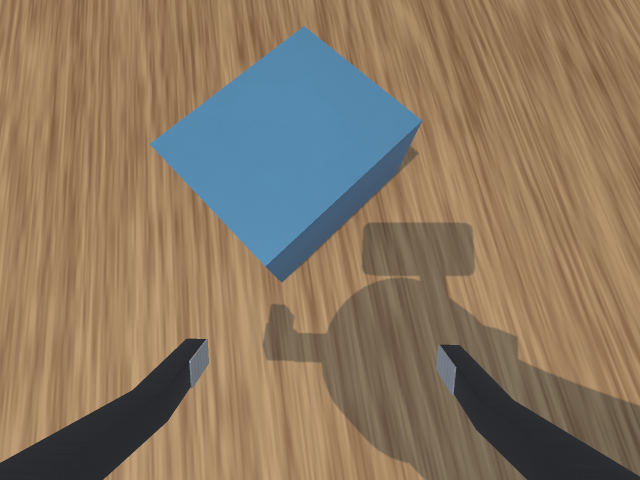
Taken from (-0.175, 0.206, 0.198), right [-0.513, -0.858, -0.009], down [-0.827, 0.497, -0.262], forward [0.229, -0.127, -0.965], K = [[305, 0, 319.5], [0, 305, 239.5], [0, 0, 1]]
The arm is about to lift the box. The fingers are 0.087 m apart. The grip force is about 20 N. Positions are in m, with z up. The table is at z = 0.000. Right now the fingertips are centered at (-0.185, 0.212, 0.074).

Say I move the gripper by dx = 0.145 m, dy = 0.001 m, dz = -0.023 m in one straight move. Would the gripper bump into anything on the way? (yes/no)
yes

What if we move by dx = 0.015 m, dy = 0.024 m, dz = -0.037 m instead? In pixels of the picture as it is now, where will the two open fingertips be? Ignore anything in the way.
(179, 342) and (352, 347)

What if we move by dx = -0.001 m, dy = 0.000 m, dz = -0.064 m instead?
(248, 343) and (398, 346)

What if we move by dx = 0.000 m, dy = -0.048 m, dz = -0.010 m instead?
(317, 289) and (518, 293)

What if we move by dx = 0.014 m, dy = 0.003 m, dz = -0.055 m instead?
(228, 323) and (382, 327)

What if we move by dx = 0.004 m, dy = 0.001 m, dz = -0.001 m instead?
(203, 343) and (428, 348)

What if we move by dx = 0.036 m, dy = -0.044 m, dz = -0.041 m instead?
(279, 243) and (436, 246)

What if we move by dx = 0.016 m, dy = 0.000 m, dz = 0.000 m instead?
(191, 314) and (412, 319)

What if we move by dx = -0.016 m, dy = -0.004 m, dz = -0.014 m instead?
(244, 377) and (454, 382)
